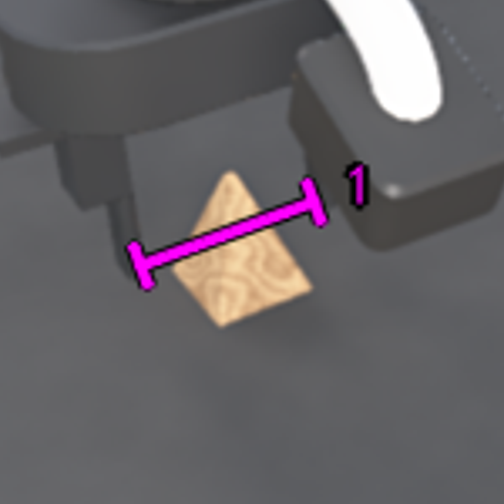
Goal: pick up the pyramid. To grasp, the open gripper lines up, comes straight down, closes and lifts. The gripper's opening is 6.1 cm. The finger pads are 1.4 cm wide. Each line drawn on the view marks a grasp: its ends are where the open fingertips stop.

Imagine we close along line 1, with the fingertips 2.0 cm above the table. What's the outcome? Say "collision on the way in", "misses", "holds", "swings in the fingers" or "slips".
holds
